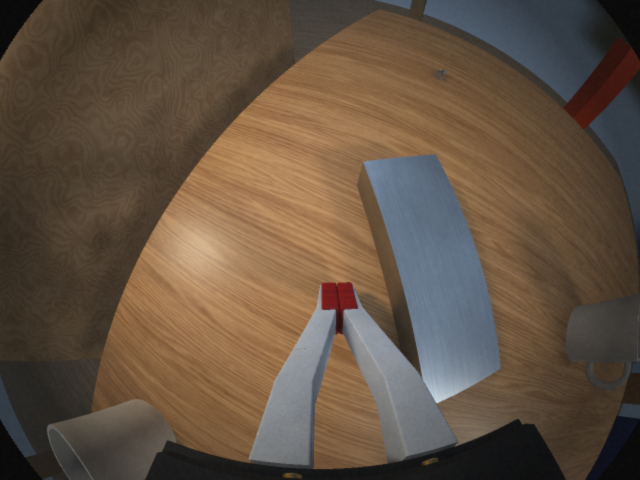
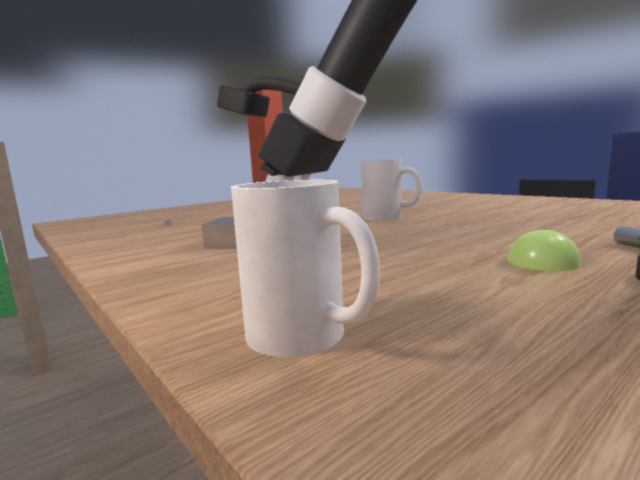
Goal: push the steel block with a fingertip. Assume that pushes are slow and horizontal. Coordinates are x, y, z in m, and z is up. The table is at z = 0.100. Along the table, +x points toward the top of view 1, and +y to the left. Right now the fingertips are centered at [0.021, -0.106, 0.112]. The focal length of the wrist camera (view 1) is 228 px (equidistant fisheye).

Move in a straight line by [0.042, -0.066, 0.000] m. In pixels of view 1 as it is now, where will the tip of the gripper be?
[421, 235]

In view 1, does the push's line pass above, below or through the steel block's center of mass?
Above it

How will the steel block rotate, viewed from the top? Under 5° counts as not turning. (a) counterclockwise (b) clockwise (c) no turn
b

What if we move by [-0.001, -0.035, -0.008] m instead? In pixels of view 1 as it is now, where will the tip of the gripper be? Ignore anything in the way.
[384, 295]
